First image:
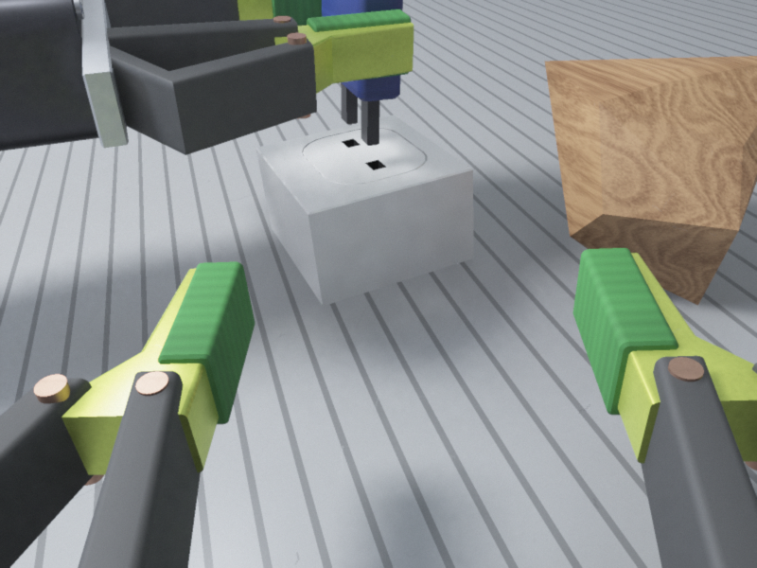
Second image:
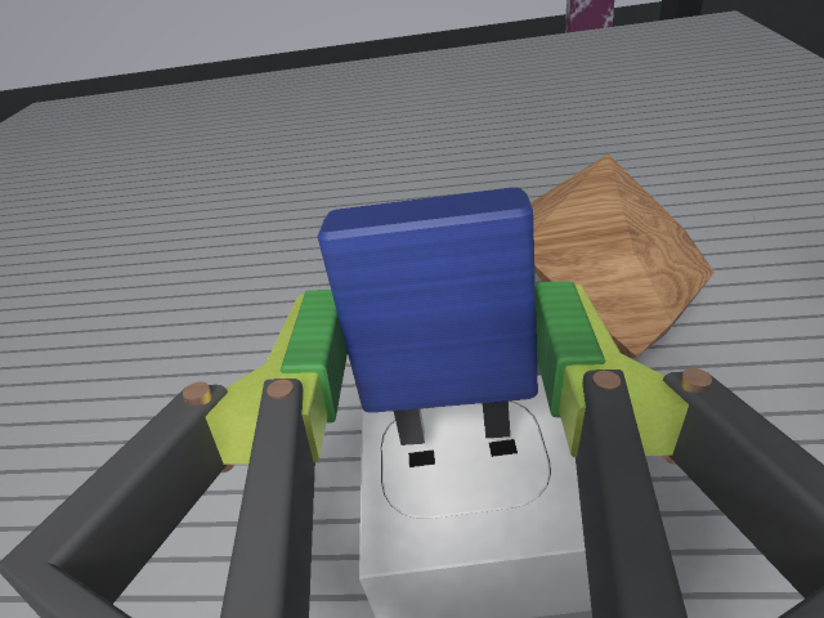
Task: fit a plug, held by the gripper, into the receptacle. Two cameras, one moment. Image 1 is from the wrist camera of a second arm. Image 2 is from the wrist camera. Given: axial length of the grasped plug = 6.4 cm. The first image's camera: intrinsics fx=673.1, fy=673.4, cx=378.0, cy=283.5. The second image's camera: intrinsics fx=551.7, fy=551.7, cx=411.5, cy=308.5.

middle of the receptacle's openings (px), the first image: (362, 153)
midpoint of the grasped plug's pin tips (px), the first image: (359, 131)
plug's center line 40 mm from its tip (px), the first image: (359, 3)
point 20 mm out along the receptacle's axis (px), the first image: (356, 95)
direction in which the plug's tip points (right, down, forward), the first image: [-0.01, 0.85, 0.52]
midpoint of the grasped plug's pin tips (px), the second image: (455, 436)
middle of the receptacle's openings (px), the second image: (462, 453)
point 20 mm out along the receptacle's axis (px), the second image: (455, 404)
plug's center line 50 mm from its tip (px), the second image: (431, 270)
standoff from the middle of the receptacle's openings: 7 mm
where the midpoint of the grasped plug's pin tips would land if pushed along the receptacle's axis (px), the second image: (457, 453)
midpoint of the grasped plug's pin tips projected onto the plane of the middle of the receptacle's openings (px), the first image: (361, 152)
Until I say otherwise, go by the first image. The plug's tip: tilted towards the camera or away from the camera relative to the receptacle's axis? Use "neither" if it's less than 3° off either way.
neither
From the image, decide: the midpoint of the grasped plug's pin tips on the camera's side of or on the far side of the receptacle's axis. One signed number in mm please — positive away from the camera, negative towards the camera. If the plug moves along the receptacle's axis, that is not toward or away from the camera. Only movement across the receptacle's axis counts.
1
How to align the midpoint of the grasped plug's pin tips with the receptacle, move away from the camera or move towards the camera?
towards
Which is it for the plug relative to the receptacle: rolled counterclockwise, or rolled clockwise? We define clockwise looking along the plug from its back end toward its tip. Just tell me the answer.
clockwise
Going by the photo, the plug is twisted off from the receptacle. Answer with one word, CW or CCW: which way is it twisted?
CW
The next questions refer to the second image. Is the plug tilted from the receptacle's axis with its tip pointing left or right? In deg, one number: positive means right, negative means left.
0
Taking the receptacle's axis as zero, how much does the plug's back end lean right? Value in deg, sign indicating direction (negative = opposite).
0
